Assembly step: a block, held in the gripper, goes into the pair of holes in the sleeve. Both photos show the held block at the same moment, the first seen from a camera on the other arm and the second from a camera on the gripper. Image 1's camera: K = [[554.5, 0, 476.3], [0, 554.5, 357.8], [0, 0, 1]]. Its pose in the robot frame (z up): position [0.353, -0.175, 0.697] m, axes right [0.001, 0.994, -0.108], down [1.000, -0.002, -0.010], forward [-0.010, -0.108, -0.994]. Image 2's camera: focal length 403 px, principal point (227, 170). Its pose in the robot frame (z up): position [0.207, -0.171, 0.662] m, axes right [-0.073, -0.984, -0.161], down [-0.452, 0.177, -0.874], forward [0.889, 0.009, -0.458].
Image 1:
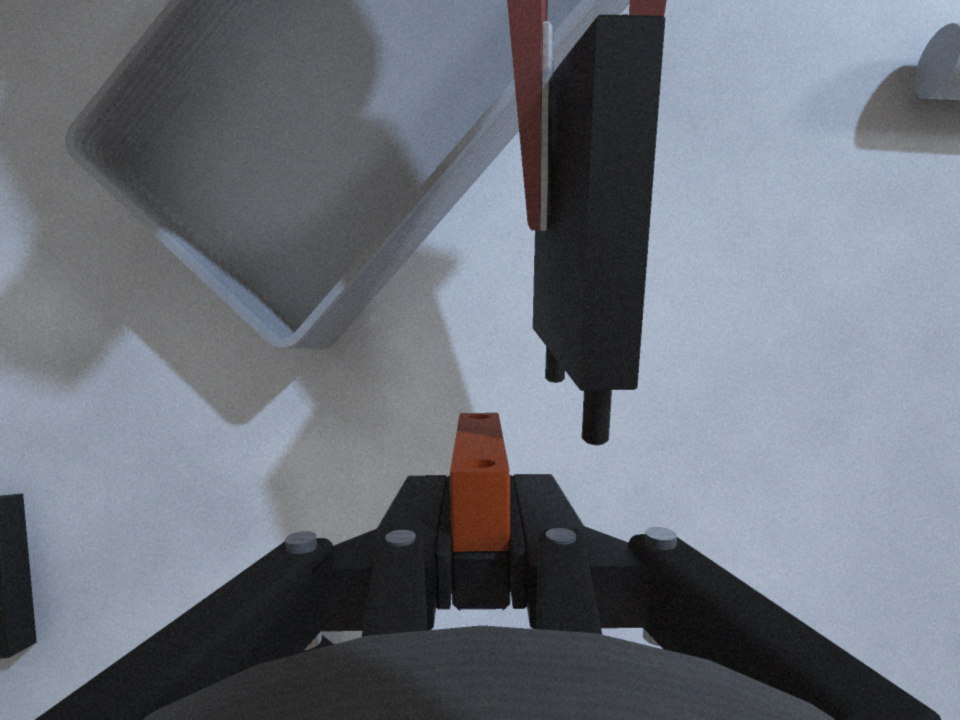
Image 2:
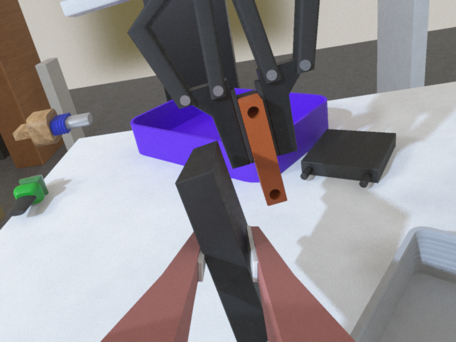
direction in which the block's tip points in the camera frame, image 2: [0.00, -0.21, 0.98]
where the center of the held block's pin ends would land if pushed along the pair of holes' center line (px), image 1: (571, 422)
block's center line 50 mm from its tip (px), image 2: (226, 237)
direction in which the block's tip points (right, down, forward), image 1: [0.00, 0.97, 0.25]
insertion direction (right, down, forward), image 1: [0.01, 1.00, 0.09]

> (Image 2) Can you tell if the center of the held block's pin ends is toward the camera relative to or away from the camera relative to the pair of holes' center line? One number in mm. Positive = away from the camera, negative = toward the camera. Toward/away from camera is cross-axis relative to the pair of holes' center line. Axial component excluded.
+12.7
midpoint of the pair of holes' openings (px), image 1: (479, 435)

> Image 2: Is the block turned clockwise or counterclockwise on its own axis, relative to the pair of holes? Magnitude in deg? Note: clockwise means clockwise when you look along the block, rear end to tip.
counterclockwise, 3°

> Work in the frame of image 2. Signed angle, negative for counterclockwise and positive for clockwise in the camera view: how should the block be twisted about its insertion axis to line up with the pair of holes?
3°

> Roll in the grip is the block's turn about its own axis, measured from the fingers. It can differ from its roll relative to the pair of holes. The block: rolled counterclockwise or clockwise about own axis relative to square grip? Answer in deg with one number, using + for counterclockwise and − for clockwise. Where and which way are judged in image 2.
+19
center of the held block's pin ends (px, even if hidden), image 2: (227, 195)

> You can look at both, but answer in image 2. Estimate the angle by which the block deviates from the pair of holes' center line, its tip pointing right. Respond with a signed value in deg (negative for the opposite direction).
+1
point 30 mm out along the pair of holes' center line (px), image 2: (276, 180)
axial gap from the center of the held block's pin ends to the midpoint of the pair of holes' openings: 3.7 mm

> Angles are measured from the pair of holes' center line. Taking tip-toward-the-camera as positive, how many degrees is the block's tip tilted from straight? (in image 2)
-9 degrees

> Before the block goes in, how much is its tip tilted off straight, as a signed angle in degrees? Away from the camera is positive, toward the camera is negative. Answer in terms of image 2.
+9°
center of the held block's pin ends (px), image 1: (571, 406)
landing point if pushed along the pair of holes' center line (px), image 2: (226, 192)
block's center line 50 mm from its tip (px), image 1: (582, 174)
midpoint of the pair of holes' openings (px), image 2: (264, 155)
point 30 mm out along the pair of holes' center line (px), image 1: (477, 289)
